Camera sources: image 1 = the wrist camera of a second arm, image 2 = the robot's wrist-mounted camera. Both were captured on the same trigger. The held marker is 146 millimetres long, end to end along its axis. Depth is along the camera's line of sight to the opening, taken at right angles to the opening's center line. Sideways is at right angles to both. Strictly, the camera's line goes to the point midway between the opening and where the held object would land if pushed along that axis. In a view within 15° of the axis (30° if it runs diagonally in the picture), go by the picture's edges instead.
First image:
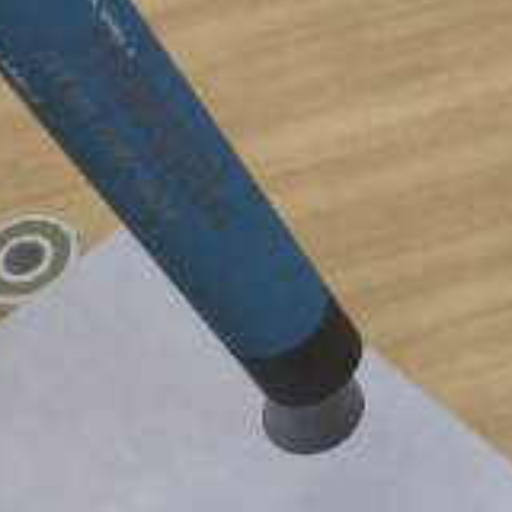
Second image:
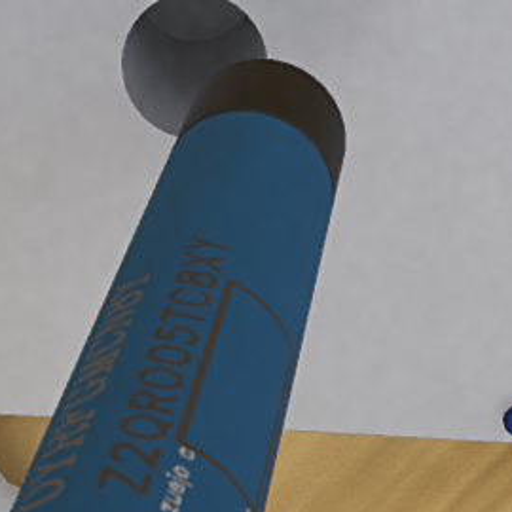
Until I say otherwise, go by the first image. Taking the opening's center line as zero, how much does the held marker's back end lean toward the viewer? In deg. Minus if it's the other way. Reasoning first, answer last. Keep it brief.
If it were straight, the held marker would be seen about 36° from end-on
It's seen about 45° from end-on
Its back end leans 45 - 36 = 9° away from the viewer, so its leading end points toward the viewer
Answer: -9
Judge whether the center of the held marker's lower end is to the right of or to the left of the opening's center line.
right
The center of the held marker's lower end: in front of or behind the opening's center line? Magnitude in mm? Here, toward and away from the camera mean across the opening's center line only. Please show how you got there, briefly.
The first image: leading end at [313, 364], opening at [313, 409]
The second image: leading end at [267, 135], opening at [195, 68]
Let g be the gap along the axis, d the offset away from the first image's camera, and s the offset to the right in the first image
s ≈ 3.5 mm
In the first image it looks 6.4 mm out along the axis: 0.56 g + 0.83 d - 0.01 s = 6.4
In the second image it looks 8.1 mm across the axis (right is positive): -0.93 d + 0.36 s = 8.1
Solving: g = 22.4 mm, d = -7.4 mm
Answer: 7.4 mm in front
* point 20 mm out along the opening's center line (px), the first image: [280, 349]
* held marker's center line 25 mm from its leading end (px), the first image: [240, 268]
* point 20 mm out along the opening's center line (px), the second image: [194, 130]
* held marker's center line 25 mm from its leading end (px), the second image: [231, 244]
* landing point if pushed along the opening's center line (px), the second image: [260, 64]
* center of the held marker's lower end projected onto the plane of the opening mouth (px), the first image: [347, 430]
